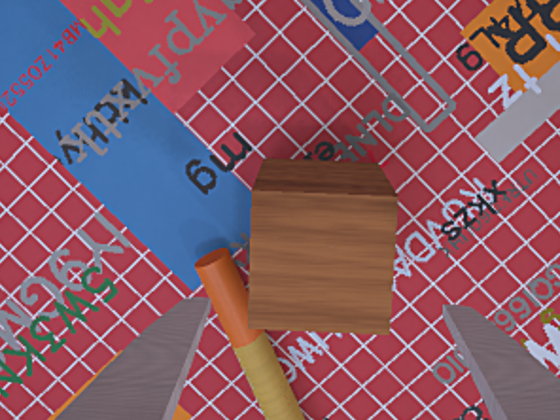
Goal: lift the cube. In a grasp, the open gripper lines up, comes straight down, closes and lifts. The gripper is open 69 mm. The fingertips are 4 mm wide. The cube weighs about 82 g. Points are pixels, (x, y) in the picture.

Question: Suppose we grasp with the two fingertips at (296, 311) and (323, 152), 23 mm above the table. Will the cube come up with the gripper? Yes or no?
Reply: Yes
